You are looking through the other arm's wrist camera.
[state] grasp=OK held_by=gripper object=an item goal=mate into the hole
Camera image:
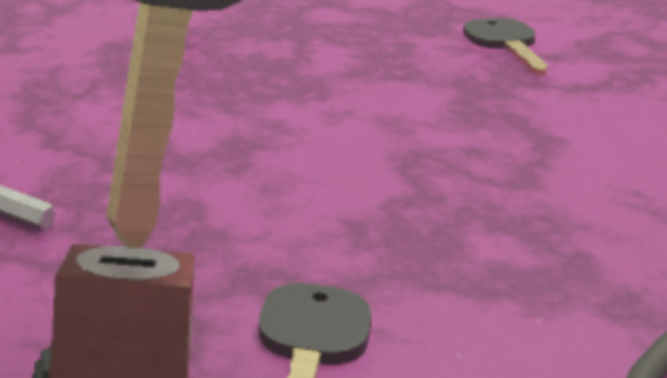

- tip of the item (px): (130, 244)
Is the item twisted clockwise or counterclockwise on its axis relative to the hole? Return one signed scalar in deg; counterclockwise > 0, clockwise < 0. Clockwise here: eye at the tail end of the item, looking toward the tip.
32
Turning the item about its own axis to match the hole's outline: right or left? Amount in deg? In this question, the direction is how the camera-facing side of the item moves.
32 degrees left
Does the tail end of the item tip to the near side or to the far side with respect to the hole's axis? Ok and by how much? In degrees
1 degree to the near side
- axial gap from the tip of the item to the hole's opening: 0.21 cm
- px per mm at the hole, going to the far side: 2.6
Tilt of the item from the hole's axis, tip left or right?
left
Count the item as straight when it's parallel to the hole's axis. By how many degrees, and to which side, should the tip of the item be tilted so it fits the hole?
6° to the right
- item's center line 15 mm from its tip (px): (149, 120)
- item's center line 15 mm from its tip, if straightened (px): (136, 119)
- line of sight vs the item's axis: 73 degrees
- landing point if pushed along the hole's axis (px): (129, 262)
